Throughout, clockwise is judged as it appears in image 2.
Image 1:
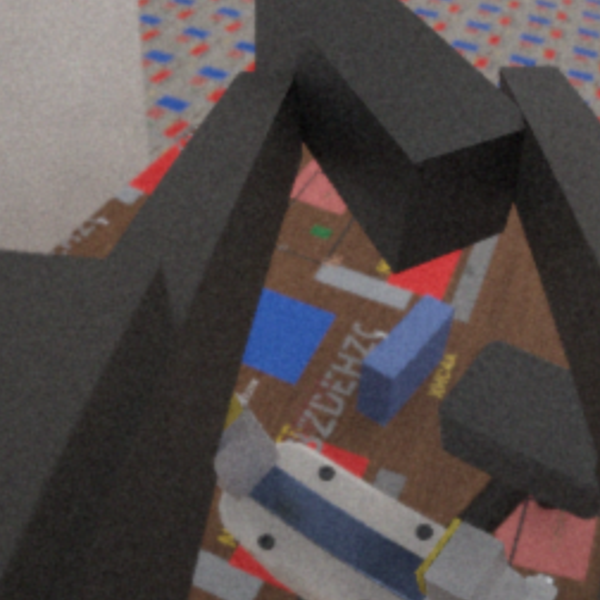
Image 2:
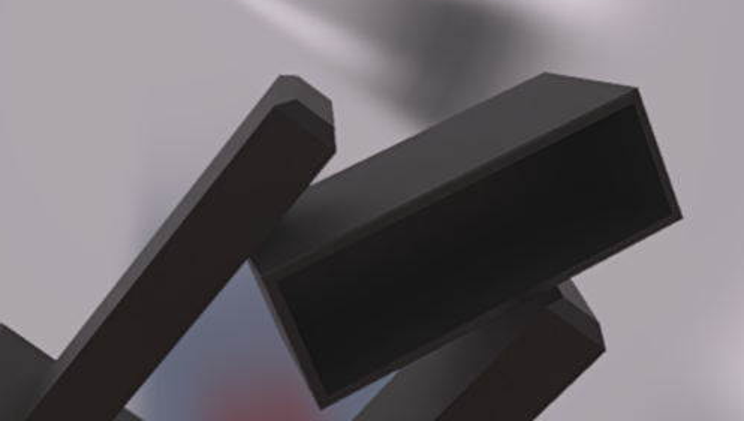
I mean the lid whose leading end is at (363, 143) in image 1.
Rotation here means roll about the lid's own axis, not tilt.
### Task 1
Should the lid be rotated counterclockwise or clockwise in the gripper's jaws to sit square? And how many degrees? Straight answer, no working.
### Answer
Counterclockwise, 30 degrees

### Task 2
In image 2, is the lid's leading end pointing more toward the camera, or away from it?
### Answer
Toward
